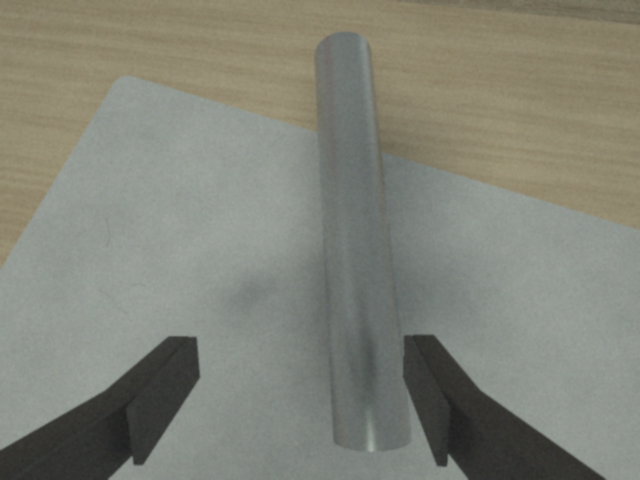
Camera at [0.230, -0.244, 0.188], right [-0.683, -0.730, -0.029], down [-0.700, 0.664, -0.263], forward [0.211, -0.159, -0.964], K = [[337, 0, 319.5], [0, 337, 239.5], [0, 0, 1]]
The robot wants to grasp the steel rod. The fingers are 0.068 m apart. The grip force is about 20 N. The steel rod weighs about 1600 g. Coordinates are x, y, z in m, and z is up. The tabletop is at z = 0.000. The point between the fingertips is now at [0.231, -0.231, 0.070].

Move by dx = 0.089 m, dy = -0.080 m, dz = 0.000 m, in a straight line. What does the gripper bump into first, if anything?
Nothing
